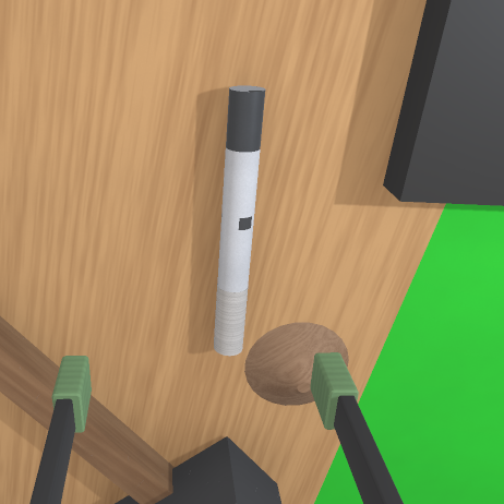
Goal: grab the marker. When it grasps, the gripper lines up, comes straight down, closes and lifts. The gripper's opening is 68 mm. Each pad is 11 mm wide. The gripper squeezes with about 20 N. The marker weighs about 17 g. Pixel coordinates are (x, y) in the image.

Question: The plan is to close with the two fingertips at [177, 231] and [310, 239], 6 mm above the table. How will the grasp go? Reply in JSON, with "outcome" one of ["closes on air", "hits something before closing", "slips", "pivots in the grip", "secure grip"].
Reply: {"outcome": "secure grip"}
